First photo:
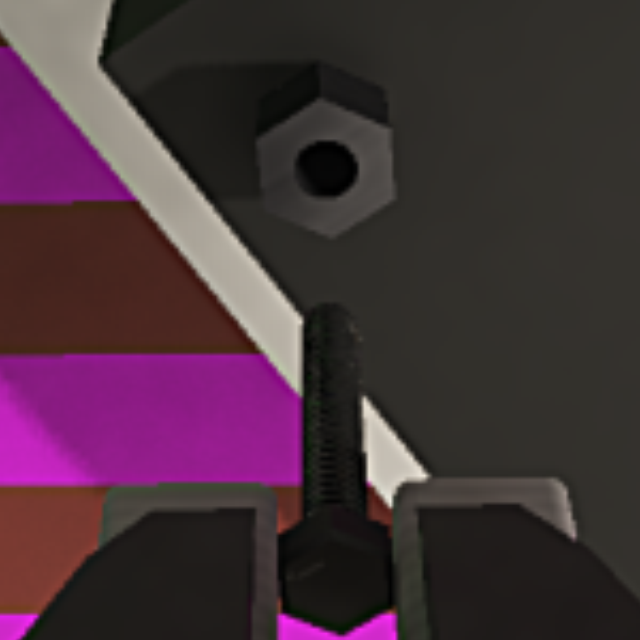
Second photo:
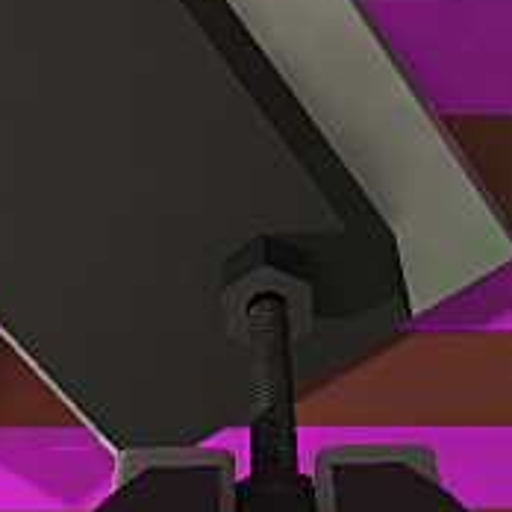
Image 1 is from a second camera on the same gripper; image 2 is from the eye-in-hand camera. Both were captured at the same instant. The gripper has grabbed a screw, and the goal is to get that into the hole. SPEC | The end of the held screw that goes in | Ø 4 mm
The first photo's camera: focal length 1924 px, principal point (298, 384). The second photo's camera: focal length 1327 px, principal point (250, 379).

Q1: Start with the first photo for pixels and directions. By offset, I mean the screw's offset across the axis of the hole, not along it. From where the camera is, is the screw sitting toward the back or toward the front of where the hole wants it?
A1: back

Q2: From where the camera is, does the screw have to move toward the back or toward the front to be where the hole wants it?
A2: front

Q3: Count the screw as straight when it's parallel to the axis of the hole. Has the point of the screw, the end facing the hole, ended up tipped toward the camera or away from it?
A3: Away from it

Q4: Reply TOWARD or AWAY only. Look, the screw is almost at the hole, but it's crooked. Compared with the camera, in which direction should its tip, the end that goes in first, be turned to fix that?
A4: TOWARD

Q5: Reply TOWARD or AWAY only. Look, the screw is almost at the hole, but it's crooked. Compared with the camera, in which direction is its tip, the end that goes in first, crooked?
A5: AWAY
